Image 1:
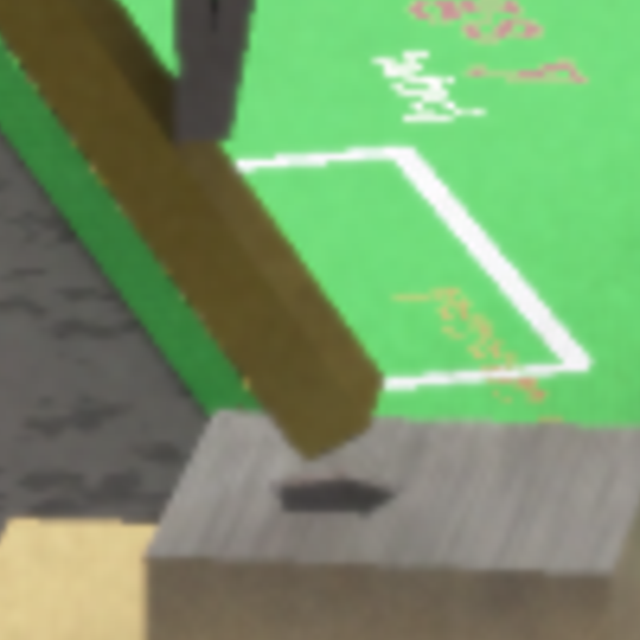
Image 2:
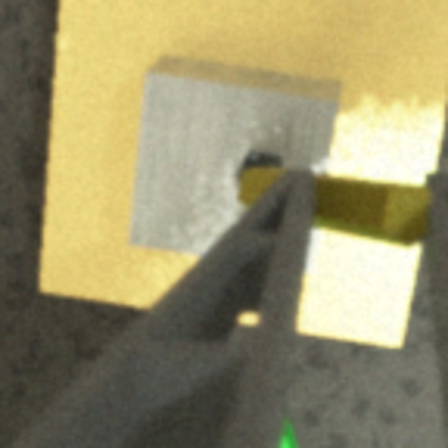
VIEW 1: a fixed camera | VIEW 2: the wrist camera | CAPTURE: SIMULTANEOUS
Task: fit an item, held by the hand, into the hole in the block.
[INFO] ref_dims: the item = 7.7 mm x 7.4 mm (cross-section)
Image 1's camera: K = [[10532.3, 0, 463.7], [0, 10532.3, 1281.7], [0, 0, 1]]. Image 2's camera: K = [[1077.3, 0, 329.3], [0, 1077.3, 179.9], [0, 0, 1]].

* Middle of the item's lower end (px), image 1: (339, 423)
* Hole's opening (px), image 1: (334, 492)
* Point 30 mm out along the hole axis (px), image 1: (327, 33)
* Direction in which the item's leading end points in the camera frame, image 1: [0.50, 0.68, 0.53]
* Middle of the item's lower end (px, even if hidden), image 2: (257, 190)
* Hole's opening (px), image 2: (262, 175)
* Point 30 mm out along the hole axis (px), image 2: (239, 247)
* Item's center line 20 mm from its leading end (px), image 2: (318, 200)
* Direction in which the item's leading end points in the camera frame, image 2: [-0.46, -0.06, 0.88]
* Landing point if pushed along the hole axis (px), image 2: (260, 181)
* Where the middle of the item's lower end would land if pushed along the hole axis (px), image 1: (340, 486)
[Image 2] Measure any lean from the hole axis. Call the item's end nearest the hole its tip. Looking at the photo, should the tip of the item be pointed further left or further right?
It should be pointed further right.
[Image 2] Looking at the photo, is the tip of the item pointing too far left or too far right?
It's pointing too far left.
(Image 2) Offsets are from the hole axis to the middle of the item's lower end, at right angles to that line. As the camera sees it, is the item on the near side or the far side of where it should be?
the far side
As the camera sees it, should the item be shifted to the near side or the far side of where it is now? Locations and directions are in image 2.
the near side
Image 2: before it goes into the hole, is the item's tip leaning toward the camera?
no
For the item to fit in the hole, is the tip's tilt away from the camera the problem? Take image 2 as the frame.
Yes
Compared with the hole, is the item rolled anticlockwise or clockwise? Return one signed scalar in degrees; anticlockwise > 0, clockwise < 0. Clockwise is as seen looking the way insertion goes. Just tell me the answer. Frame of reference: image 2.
+8
